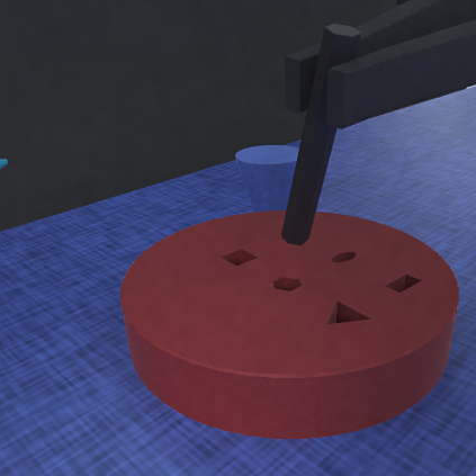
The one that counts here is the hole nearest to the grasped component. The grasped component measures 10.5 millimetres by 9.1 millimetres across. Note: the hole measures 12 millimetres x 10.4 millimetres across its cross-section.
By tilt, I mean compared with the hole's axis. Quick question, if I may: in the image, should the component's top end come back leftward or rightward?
It should come back 10° leftward.
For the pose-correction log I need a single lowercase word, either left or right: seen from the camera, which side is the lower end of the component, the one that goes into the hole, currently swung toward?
left
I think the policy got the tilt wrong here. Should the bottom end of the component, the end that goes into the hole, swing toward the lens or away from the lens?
toward
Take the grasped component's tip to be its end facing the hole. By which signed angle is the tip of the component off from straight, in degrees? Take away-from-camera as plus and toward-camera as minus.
+14°
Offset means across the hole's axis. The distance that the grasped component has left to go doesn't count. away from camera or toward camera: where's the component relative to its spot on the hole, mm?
toward camera, 1.8 mm
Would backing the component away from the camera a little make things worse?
No
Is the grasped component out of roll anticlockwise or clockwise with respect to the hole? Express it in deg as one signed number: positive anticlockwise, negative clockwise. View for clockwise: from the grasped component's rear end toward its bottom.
+16
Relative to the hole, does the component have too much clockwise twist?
No.
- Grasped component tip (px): (294, 237)
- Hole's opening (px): (286, 282)
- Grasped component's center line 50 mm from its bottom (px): (323, 113)
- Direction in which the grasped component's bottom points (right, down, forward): [-0.12, 0.73, 0.67]
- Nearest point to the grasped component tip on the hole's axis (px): (286, 235)
